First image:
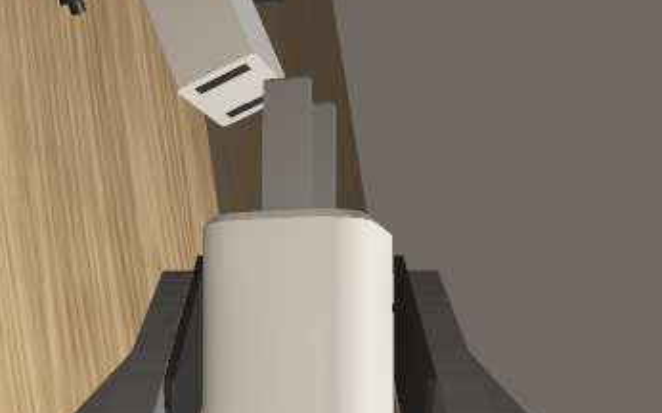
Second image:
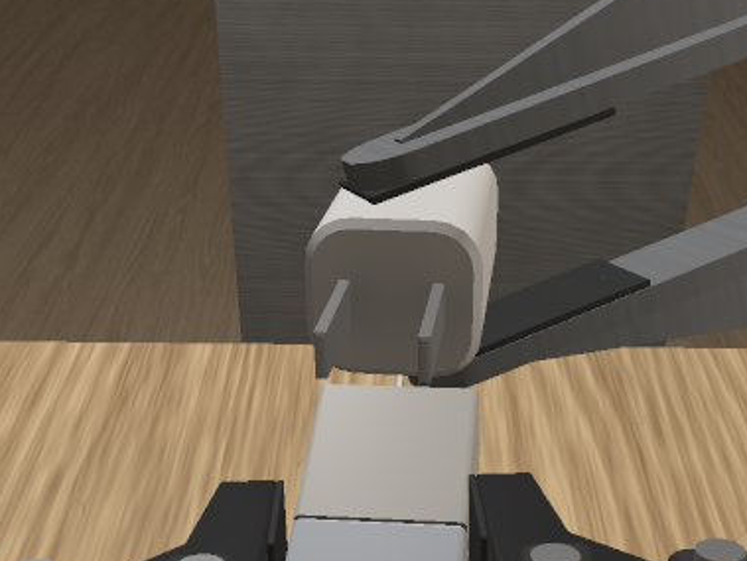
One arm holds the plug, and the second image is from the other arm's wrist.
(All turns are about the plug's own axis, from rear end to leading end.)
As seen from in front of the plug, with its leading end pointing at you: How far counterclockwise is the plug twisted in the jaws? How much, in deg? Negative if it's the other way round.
-15.7

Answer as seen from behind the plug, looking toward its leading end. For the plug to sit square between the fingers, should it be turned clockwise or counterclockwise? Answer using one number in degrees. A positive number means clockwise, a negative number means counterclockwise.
15.7

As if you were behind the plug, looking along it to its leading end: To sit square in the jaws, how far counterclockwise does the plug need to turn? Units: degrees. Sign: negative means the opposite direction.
-15.7

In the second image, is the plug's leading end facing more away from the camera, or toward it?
toward
